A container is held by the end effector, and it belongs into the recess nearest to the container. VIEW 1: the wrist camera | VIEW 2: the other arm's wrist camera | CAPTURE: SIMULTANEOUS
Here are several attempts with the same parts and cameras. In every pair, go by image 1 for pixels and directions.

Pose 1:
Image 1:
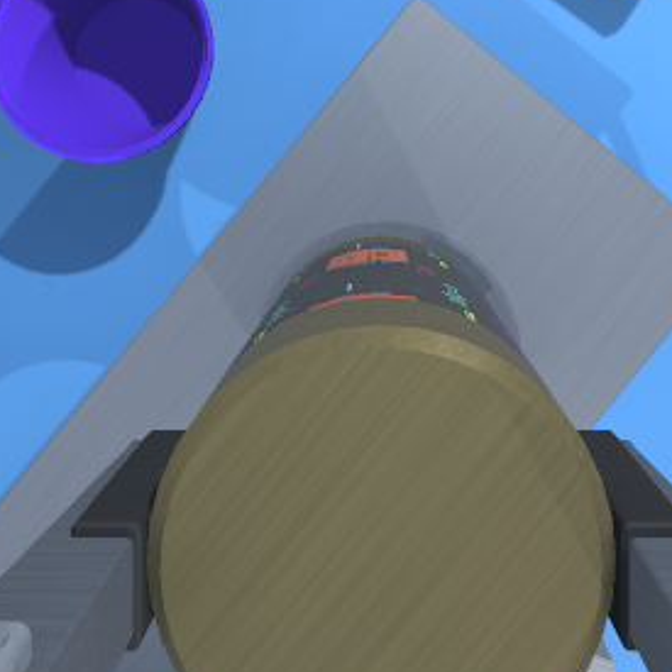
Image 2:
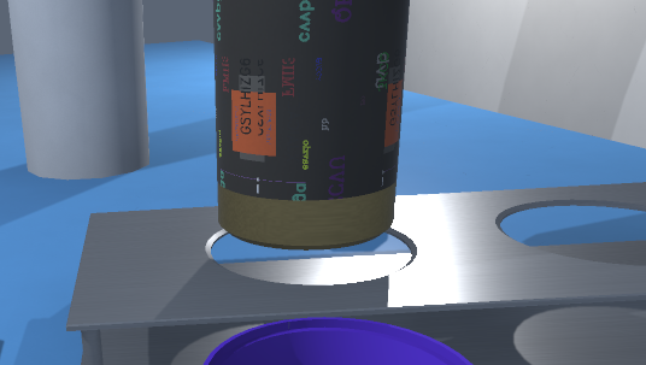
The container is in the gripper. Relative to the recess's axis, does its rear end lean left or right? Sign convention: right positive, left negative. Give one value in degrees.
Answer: 0
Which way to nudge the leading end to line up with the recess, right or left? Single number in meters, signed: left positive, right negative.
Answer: -0.0009
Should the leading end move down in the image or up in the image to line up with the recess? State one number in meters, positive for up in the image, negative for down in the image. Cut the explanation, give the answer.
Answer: -0.0038
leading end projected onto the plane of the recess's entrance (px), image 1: [381, 341]
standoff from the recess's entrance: 0.0082 m

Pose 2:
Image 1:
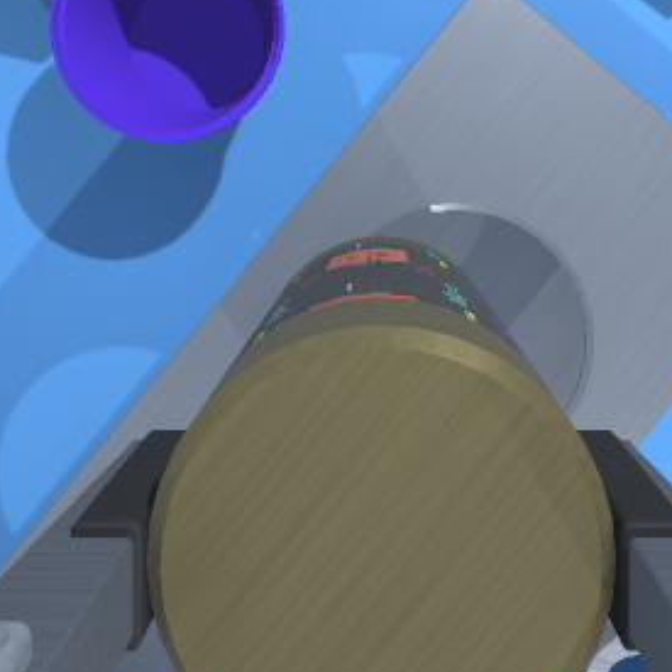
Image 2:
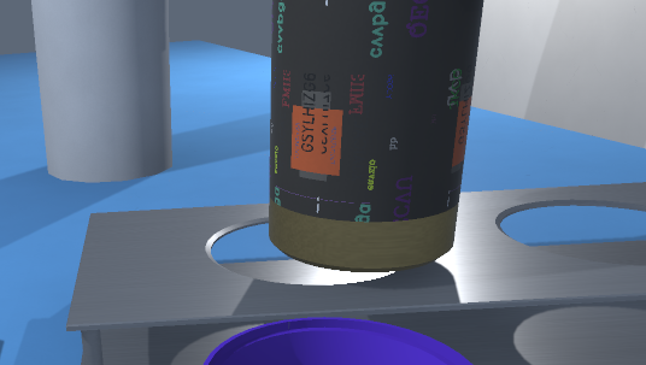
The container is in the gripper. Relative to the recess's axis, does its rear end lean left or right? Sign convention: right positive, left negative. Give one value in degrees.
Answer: -1
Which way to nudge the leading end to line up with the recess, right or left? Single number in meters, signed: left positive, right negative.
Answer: -0.0174
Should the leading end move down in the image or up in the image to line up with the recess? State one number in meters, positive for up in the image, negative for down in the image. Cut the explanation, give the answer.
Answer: +0.0006
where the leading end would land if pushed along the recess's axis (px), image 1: [380, 344]
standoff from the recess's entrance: 0.0051 m

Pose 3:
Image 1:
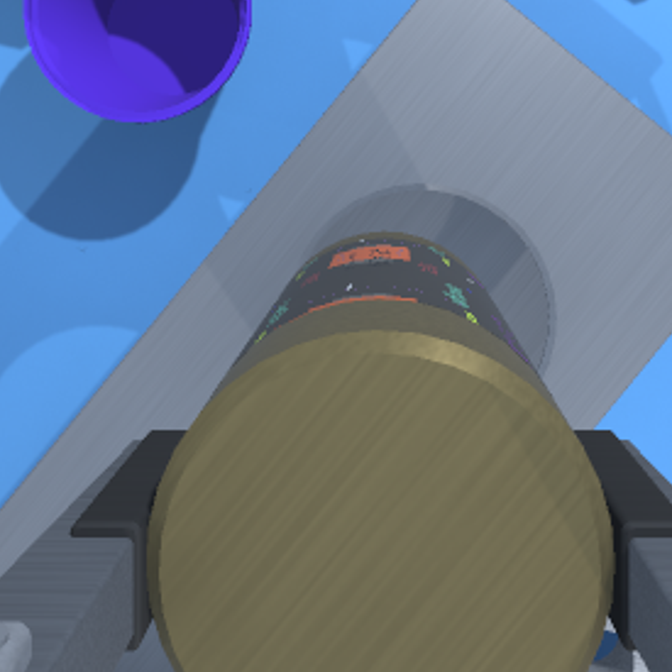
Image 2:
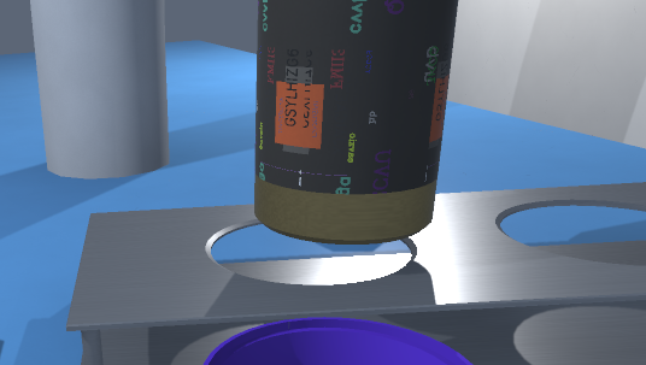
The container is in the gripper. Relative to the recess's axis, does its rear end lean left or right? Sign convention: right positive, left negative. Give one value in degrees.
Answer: -1
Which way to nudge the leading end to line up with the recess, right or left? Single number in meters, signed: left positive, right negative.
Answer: -0.0086
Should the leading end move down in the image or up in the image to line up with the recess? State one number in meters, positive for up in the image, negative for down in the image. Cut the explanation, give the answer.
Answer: +0.0039
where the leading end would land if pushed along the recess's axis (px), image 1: [384, 335]
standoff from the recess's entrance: 0.0094 m

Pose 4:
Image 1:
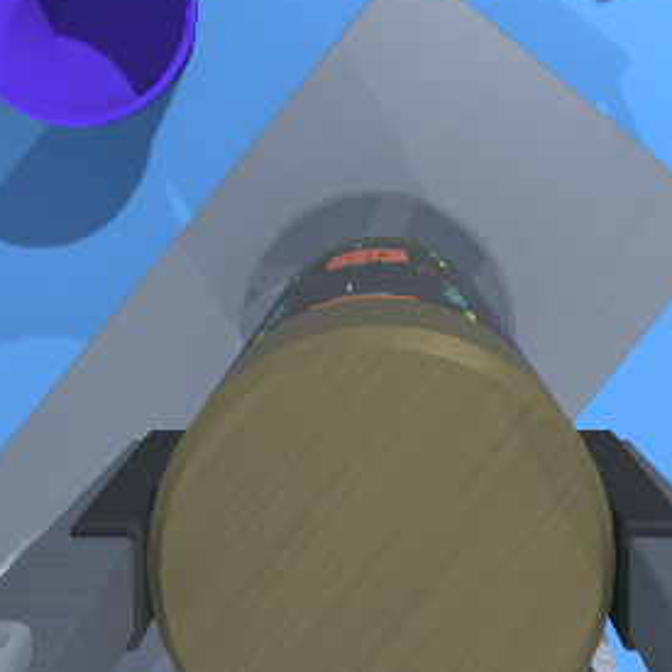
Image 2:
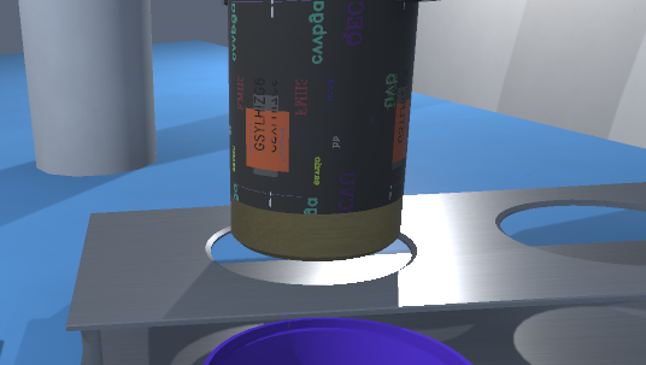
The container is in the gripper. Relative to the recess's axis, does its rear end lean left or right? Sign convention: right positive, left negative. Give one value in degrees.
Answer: 0
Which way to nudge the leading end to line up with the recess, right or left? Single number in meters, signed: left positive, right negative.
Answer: +0.0014
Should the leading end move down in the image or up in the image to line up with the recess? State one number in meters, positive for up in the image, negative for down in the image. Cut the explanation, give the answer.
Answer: +0.0039
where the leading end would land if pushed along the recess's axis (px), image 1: [381, 347]
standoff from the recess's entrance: 0.0022 m
